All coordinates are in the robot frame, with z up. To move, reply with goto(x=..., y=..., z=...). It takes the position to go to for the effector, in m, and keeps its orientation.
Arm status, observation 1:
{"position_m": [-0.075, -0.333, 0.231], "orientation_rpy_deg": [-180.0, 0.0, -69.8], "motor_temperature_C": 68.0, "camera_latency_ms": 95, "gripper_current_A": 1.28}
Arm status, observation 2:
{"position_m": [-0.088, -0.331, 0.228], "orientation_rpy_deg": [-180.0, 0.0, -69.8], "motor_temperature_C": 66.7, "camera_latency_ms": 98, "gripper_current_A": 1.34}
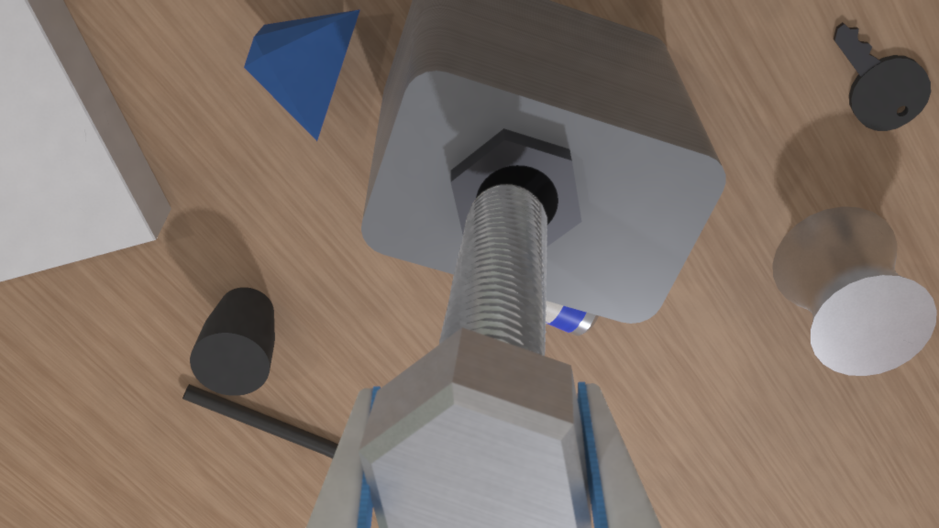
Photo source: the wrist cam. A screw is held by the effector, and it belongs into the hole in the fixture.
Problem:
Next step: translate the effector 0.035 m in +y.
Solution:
goto(x=-0.088, y=-0.296, z=0.228)
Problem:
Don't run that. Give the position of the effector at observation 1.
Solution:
[-0.075, -0.333, 0.231]
